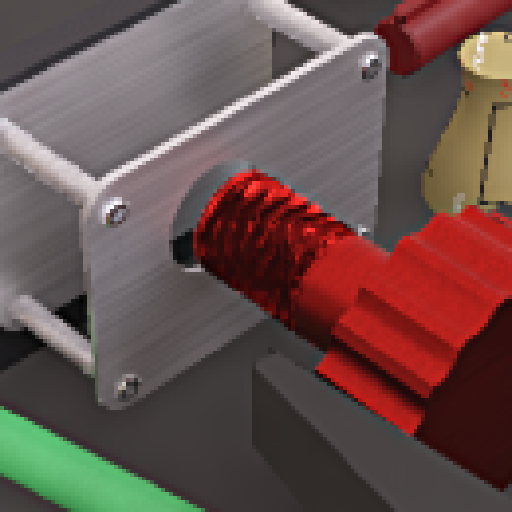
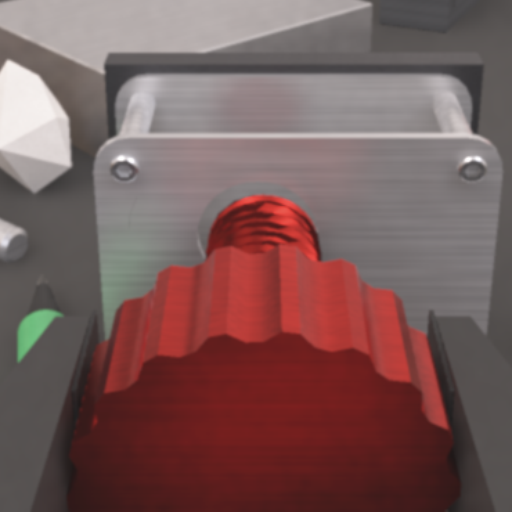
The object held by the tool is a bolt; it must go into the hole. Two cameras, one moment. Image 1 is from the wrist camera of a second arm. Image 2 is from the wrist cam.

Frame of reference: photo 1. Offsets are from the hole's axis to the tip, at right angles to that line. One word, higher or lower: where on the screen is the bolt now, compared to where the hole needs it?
higher
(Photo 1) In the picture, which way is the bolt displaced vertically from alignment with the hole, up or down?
Up
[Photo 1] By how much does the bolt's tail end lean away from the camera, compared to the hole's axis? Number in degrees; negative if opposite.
0
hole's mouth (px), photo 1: (215, 216)
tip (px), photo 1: (232, 220)
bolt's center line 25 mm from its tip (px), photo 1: (335, 289)
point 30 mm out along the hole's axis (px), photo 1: (339, 298)
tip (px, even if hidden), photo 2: (263, 242)
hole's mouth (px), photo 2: (257, 235)
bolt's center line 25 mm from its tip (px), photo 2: (263, 323)
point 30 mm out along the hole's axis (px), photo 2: (256, 331)
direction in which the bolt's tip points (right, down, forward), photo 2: [0.00, -0.41, 0.91]
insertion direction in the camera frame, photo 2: [0.00, -0.40, 0.92]
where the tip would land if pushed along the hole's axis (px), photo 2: (263, 233)
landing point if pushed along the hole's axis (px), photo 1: (220, 211)
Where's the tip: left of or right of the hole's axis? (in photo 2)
right
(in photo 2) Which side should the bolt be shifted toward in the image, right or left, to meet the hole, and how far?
Left, 1.0 mm
